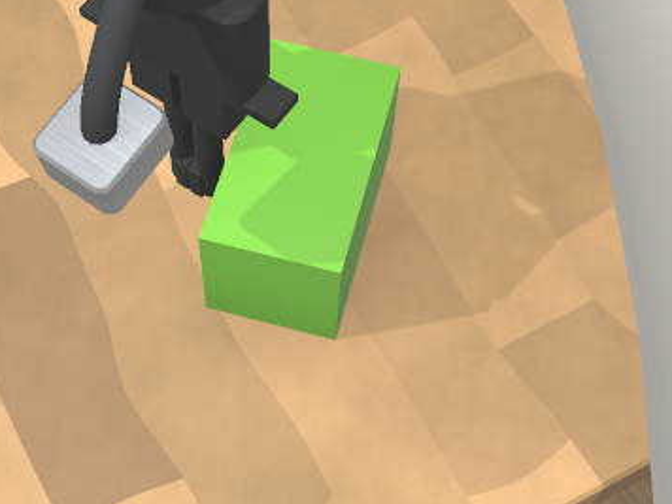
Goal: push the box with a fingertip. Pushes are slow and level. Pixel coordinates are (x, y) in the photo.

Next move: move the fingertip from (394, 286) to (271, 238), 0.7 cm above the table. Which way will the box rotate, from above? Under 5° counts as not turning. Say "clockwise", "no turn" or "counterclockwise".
clockwise

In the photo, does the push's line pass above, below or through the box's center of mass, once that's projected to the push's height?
Below it

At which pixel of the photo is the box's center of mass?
(302, 188)

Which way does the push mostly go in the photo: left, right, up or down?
left
